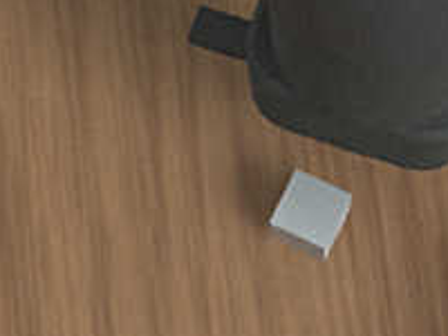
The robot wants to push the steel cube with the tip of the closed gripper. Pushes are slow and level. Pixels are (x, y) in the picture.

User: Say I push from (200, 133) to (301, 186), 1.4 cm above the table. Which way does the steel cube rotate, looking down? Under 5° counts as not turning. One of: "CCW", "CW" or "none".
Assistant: CW
